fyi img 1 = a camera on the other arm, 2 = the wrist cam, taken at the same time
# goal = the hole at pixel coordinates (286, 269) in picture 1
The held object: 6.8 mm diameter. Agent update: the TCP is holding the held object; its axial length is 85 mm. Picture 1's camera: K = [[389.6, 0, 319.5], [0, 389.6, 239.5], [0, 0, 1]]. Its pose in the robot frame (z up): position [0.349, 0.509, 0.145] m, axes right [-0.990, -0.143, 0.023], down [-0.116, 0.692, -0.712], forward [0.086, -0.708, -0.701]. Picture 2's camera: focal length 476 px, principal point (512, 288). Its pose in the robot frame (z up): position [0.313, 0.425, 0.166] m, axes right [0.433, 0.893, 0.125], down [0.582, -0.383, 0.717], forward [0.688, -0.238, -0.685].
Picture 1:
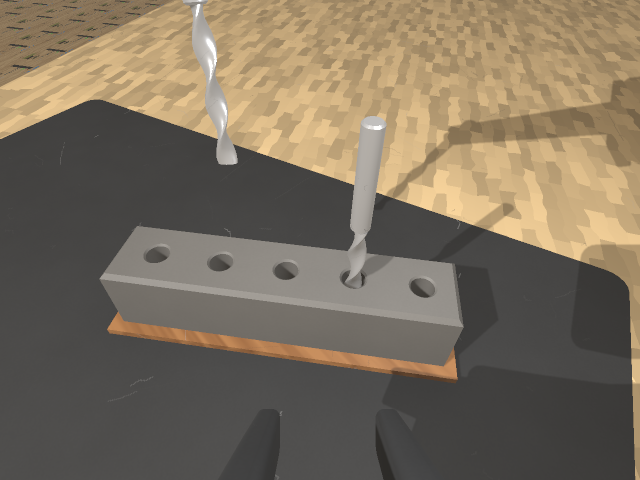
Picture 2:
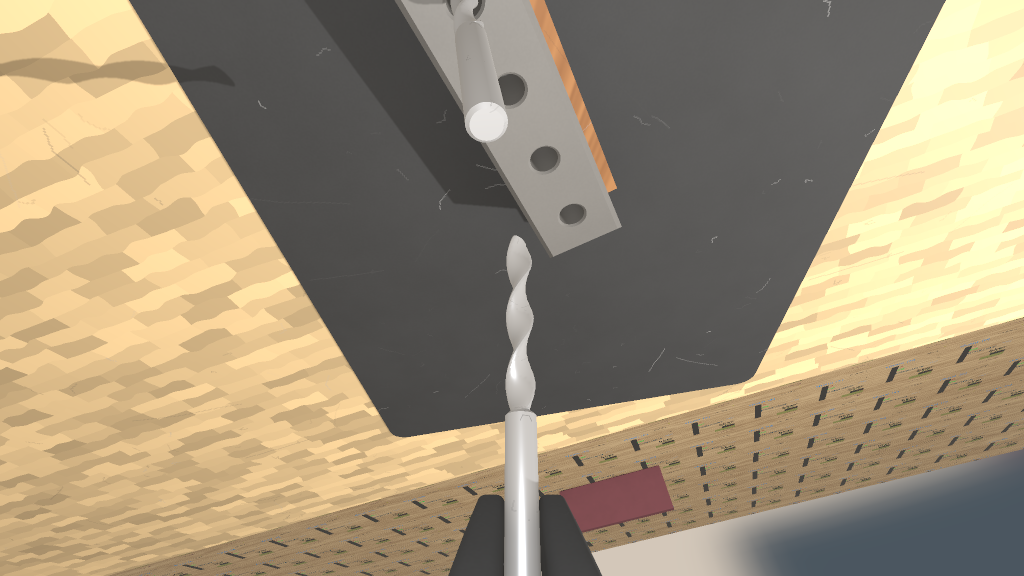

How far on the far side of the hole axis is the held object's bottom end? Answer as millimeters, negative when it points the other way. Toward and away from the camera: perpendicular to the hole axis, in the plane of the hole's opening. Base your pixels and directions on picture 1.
19.0

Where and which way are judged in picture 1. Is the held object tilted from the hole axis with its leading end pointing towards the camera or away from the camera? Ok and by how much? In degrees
towards, 13°

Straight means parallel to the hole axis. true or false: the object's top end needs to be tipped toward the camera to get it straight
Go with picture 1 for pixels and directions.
true

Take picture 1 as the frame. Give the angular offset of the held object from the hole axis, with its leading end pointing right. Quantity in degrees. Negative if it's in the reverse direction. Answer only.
3

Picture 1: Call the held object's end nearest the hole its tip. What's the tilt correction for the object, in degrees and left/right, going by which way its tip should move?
3° left
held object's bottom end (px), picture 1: (228, 163)
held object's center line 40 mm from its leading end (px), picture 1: (201, 31)
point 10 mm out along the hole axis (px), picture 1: (285, 251)
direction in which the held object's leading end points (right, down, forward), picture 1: [0.06, 0.84, 0.54]
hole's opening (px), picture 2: (509, 91)
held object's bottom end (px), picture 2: (519, 242)
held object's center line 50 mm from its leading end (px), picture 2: (520, 429)
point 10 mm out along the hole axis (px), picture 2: (513, 107)
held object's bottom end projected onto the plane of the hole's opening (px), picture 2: (503, 168)
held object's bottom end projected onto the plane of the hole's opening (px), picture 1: (240, 239)

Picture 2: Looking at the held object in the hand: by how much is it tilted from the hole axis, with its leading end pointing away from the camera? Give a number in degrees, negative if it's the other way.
-9

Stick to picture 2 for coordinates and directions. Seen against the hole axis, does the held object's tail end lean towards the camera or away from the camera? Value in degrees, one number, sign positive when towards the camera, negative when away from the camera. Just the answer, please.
-9

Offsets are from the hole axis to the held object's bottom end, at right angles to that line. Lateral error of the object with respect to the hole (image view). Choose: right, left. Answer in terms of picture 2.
Left
